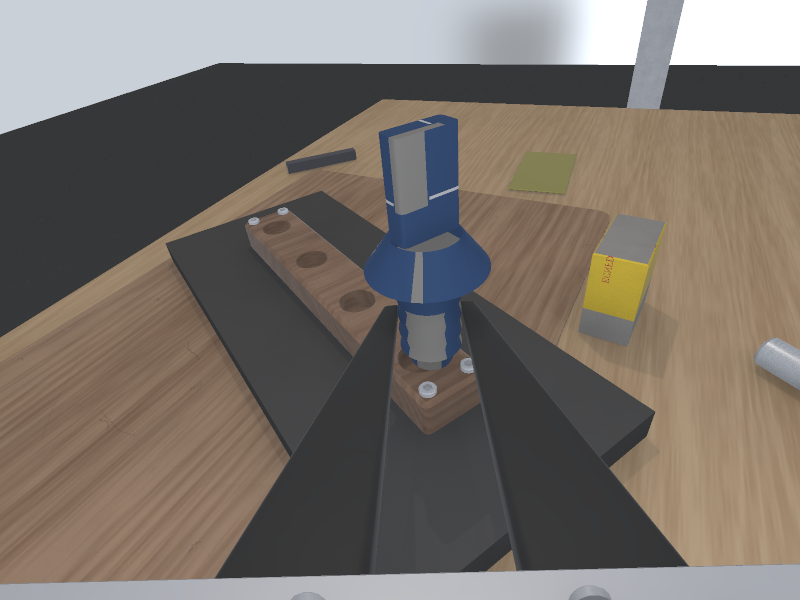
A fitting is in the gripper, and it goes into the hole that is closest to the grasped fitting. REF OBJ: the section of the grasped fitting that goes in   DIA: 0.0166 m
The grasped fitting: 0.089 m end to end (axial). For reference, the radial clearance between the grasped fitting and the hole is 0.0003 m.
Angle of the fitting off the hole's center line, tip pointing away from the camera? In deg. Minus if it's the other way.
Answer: 0
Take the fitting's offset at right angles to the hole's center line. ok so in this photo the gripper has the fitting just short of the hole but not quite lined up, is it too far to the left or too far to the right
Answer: too far to the right
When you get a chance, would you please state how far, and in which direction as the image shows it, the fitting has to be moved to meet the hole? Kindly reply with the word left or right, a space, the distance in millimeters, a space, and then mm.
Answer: left 5.1 mm
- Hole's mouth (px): [419, 356]
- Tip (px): [431, 355]
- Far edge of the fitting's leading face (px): [430, 342]
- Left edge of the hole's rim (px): [397, 358]
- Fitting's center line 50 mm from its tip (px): [425, 245]
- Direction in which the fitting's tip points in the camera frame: [0.08, 0.80, 0.59]
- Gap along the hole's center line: 1.1 mm
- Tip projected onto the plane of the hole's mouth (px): [432, 357]
